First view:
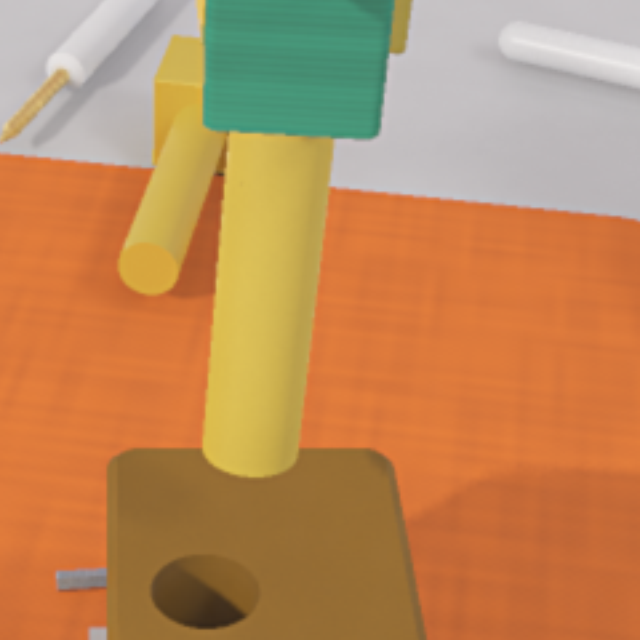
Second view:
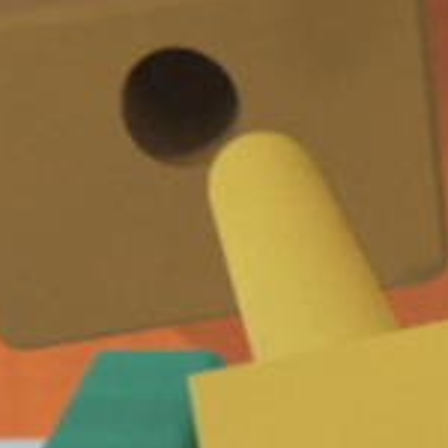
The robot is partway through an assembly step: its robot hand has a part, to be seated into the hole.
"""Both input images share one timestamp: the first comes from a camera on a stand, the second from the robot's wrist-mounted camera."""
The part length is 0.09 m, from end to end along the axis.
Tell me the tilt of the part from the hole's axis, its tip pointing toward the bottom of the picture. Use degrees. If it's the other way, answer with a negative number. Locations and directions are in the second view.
-2

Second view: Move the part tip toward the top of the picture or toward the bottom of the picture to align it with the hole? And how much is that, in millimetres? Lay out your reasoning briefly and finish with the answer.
Tip at [263, 187], hole at [181, 109]
Gap along the axis ≈ 18.7 mm
Pushed straight in, it lands at [258, 144]
Its miss has a component of 38.9 px toward the bottom of the picture
Scale that way ≈ 7.6 px/mm
Offset = 38.9 / 7.6 = 5.1 mm
=> 5.1 mm up

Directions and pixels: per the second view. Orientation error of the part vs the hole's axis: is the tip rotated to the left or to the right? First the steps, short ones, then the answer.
Tip at [263, 187]
50 mm back along its center line: [341, 384]
If it were straight, that would be at [288, 370]
The difference has a component of 52.7 px to the right
At about 11.57 px/mm, that's 52.7 / 11.57 = 4.6 mm
Its back end leans asin(4.6 / 50) = 5° that way, so its tip points to the left
=> left

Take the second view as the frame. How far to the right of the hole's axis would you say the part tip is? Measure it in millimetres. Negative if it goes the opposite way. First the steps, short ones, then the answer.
Tip at [263, 187], hole at [181, 109]
Gap along the axis ≈ 18.7 mm
Pushed straight in, it lands at [258, 144]
Its miss has a component of 73.1 px to the right
Scale that way ≈ 7.48 px/mm
Offset = 73.1 / 7.48 = 9.8 mm
=> 9.8
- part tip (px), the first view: [249, 449]
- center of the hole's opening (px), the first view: [205, 590]
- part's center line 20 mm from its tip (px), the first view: [262, 327]
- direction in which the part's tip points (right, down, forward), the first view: [-0.06, 0.83, 0.56]
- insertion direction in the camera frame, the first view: [-0.01, 0.78, 0.63]
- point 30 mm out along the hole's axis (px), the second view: [175, 178]
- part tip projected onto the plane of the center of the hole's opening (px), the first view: [244, 548]

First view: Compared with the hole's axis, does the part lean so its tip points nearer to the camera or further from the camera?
nearer
